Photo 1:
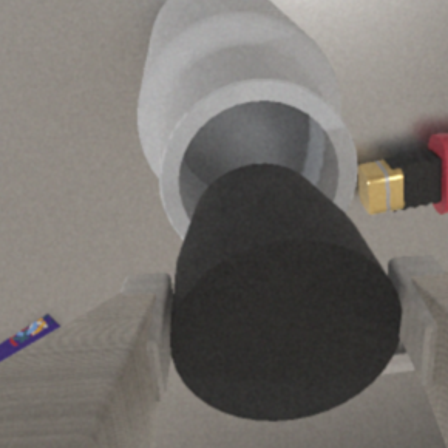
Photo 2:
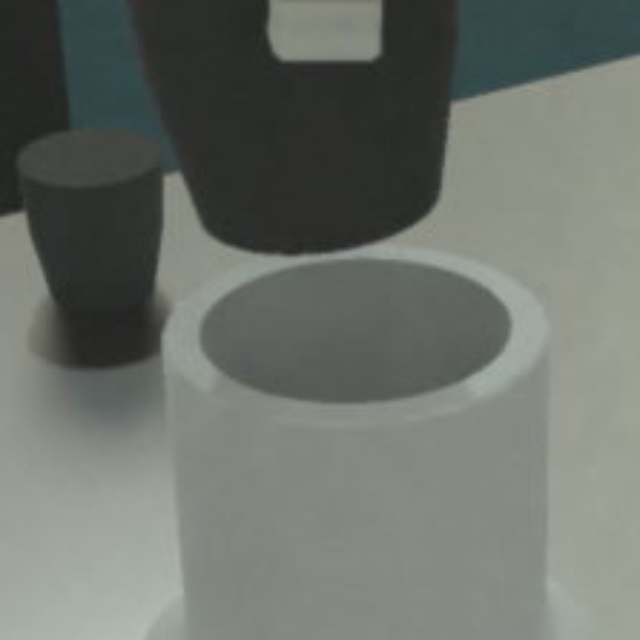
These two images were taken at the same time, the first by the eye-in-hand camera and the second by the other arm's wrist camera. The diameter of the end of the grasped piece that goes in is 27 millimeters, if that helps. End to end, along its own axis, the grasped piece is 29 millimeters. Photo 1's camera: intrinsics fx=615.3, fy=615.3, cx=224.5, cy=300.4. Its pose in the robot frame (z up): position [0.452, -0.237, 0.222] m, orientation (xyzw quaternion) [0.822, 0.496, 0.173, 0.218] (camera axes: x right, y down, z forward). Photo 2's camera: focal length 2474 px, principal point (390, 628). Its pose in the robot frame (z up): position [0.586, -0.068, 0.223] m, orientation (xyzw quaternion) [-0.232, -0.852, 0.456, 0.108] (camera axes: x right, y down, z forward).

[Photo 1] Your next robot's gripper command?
Swing the grasped piece's back end 4° toward the viewer, pivoting on its leading end. Move the grasped piece 2.1 mm to the right and 2.1 mm toward the viewer. Then slide it straight in.
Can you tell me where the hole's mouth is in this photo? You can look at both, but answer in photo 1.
(259, 182)
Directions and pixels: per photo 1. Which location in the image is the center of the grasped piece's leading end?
(258, 225)
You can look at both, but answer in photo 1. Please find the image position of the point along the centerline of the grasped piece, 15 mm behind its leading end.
(271, 278)
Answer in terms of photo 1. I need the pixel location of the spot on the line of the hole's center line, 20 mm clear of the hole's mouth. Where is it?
(274, 232)
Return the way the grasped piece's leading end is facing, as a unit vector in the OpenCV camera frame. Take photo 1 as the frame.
[-0.08, -0.59, 0.80]
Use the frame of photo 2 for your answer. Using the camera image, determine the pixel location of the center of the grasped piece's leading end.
(319, 199)
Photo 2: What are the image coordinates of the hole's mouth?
(355, 327)
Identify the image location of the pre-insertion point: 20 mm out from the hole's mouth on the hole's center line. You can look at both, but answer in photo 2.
(347, 115)
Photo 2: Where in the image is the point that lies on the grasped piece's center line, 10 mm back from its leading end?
(305, 91)
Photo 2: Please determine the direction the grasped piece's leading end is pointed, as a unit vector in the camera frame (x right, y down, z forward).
[0.10, 0.82, 0.57]
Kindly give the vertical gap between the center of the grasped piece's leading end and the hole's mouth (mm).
11.8
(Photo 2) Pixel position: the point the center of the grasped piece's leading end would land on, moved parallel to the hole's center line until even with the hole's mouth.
(325, 321)
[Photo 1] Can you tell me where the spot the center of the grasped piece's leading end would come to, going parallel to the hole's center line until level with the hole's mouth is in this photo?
(250, 197)
